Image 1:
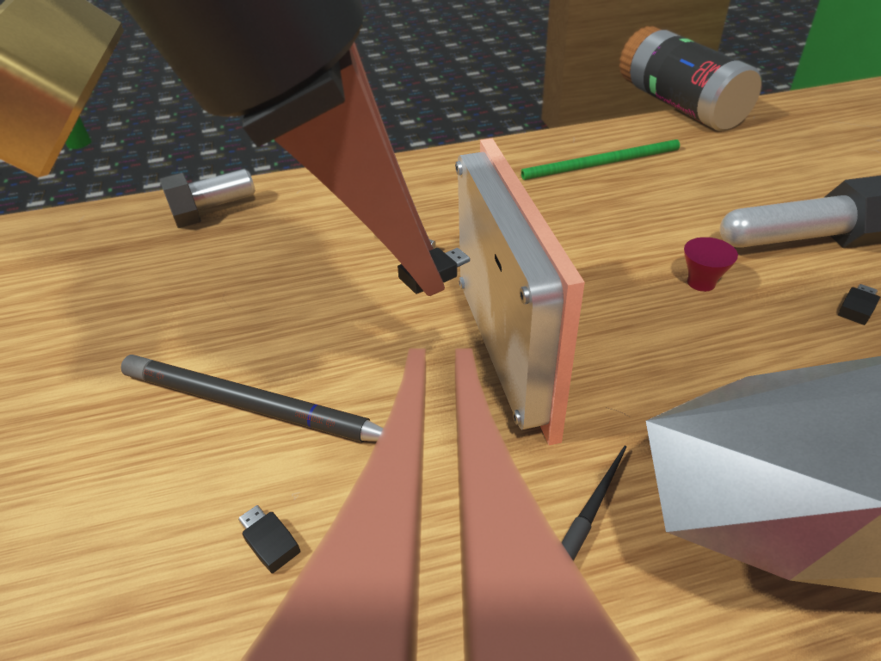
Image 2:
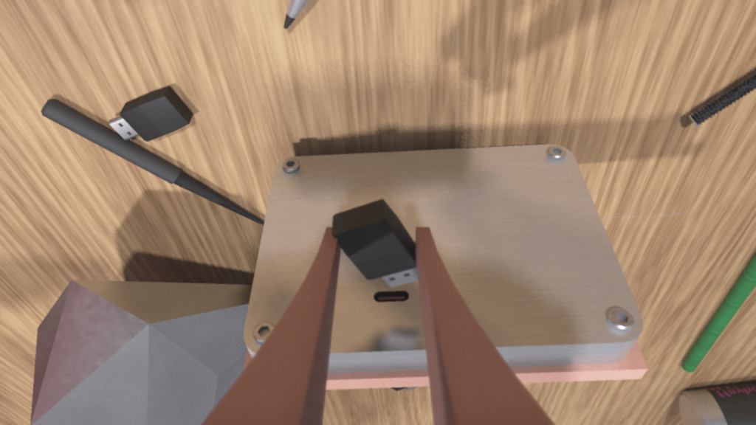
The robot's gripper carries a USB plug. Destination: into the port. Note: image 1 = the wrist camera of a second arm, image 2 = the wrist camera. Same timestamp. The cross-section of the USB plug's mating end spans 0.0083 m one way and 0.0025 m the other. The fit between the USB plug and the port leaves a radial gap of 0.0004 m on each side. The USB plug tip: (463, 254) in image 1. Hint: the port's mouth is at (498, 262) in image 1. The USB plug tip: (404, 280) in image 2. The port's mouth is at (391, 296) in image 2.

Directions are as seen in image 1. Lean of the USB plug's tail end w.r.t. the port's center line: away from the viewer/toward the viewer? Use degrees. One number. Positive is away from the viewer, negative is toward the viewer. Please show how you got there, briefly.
If it were straight, the USB plug would be seen about 79° from end-on
It's seen about 61° from end-on
Its tail end leans 79 - 61 = 18° toward the viewer, so its tip points away from the viewer
Final answer: -18

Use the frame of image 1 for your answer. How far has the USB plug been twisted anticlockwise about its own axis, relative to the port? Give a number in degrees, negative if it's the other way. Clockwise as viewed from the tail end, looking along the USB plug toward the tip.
-1

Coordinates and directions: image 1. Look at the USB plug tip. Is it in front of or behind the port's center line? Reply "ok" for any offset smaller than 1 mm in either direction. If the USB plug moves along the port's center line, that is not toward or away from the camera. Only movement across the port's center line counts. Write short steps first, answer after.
Image 1: tip at (463, 254), port at (498, 262)
Image 2: tip at (404, 280), port at (391, 296)
Let g be the gap along the axis, d the offset away from image 1's camera, and s the offset downward in image 1
s ≈ -5.0 mm
In image 1 it looks 11.6 mm out along the axis: 0.97 g + 0.24 d = 11.6
In image 2 it looks 3.4 mm across the axis (right is positive): 0.8 d - 0.59 s = 3.4
Solving: g = 11.8 mm, d = 0.6 mm
Final answer: ok

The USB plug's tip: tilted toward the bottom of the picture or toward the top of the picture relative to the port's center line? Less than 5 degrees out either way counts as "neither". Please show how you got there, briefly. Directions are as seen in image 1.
Tip at (463, 254)
20 mm back along its center line: (417, 275)
If it were straight, that would be at (408, 263)
The difference has a component of 12.6 px toward the bottom of the picture
At about 2.88 px/mm, that's 12.6 / 2.88 = 4.4 mm
Its tail end leans asin(4.4 / 20) = 13° that way, so its tip points toward the top of the picture
Final answer: Up
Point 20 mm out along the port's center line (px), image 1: (444, 272)
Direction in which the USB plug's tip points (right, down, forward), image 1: [0.82, -0.41, 0.41]
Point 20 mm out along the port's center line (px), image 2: (388, 245)
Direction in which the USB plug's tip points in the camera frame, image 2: [0.42, 0.61, 0.67]
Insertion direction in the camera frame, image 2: [0.05, 0.68, 0.73]
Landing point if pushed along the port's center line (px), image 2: (405, 308)
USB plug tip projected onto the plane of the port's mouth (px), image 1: (495, 249)

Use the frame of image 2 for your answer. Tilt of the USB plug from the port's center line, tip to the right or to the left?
Right
